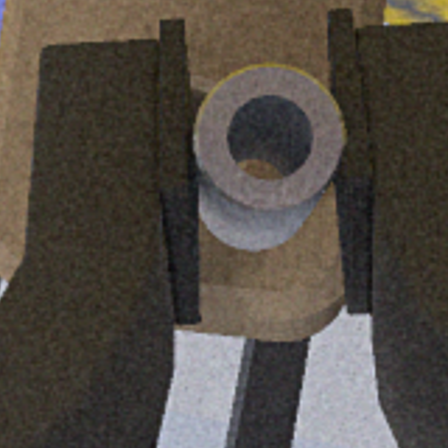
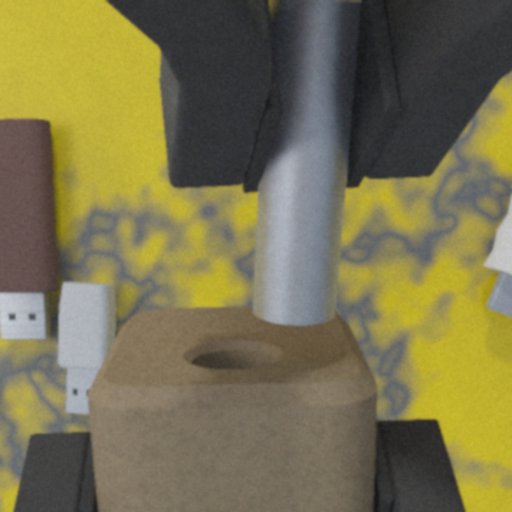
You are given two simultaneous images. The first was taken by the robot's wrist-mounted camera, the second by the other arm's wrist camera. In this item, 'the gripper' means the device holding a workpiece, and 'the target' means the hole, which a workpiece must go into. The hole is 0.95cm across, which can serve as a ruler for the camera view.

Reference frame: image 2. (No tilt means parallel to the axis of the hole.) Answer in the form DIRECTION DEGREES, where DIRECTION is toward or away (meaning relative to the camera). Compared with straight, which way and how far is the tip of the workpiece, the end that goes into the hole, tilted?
away 4
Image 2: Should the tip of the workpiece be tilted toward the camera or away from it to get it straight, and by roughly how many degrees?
Toward the camera, 4°
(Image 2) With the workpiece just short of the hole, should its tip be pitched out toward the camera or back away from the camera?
Out toward the camera
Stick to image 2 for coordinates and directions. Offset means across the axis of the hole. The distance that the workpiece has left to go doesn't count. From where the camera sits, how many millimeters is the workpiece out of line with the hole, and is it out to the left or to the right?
6.5 mm, to the right
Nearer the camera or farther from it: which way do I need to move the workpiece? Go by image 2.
Farther from it.
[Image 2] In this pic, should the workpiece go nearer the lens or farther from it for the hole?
Farther
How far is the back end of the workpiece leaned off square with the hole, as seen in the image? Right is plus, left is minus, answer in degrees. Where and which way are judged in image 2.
3°
